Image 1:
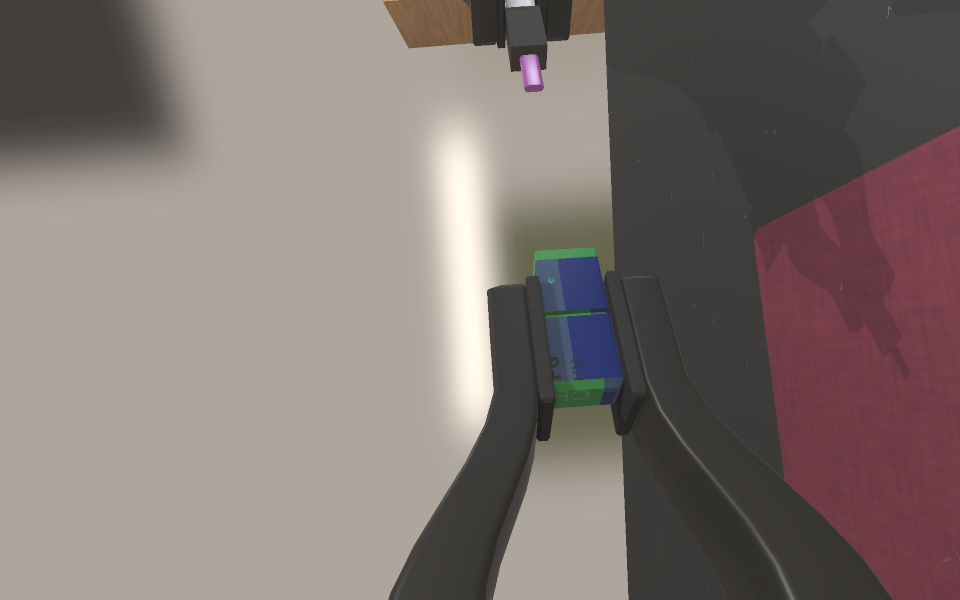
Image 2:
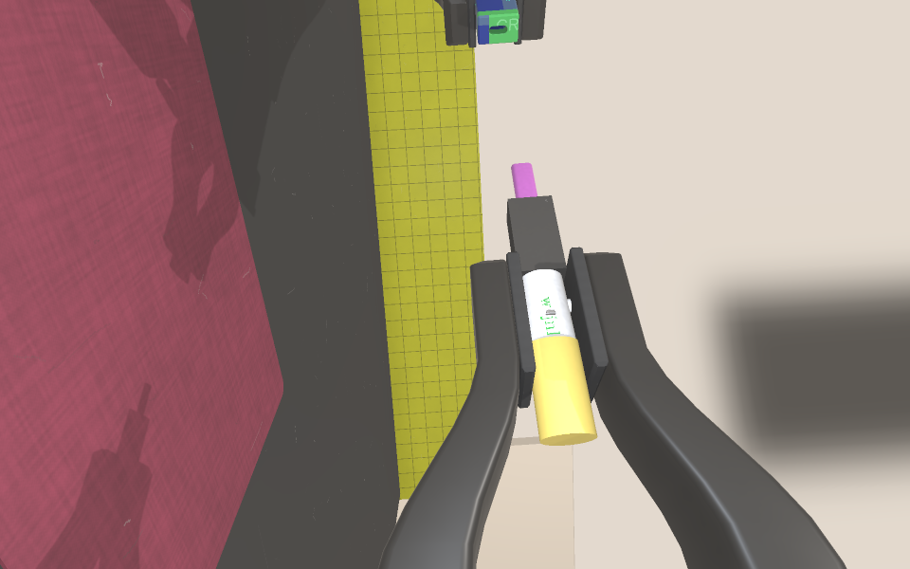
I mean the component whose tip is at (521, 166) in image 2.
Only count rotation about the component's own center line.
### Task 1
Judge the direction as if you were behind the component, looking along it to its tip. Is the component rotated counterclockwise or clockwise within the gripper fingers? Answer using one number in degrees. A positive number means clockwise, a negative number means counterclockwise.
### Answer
0.0

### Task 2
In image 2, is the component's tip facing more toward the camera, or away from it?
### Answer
away
